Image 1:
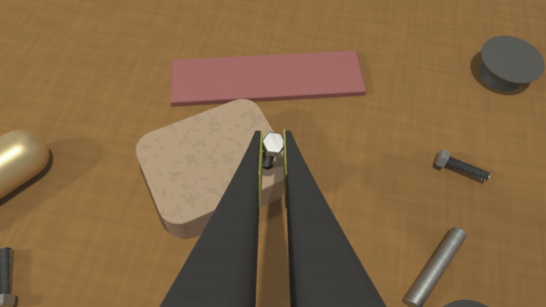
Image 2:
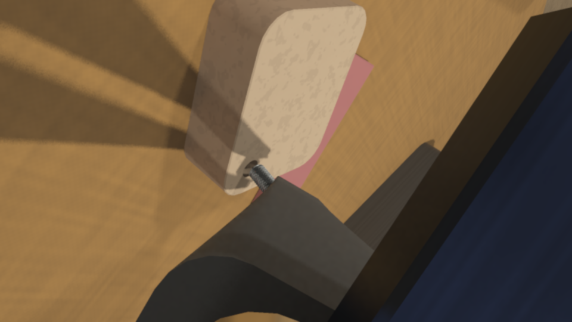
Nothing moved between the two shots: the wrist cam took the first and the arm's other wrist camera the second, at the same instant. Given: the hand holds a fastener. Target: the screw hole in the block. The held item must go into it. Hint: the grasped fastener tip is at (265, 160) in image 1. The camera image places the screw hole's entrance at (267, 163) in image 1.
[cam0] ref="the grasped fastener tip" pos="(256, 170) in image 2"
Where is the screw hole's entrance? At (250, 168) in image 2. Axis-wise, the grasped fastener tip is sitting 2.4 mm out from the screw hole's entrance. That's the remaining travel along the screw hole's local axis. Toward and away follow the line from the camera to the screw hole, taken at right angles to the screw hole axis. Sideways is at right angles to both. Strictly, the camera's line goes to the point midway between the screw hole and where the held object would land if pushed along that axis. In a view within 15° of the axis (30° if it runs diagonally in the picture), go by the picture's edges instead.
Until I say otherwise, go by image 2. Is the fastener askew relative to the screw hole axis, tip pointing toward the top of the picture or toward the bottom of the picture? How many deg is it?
Up, 9 degrees
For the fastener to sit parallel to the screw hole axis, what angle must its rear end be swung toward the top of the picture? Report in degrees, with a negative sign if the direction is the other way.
9
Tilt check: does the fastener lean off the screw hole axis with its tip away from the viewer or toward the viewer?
Away
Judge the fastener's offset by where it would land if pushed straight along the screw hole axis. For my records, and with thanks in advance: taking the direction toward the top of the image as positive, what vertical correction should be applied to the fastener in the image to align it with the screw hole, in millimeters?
-0.8 mm
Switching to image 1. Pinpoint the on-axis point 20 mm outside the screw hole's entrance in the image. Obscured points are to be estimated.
(268, 142)
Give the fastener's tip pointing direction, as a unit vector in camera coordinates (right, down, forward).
[-0.14, 0.30, 0.94]
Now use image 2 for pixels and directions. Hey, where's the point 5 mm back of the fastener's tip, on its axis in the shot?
(264, 180)
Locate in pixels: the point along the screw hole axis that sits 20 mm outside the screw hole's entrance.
(292, 203)
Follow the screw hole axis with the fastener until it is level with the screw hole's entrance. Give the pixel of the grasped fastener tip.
(251, 166)
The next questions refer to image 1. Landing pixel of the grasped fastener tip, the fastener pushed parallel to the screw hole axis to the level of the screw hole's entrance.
(265, 163)
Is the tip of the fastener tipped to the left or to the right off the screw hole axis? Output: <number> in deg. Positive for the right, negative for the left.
-7
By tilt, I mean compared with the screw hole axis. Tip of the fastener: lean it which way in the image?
Right
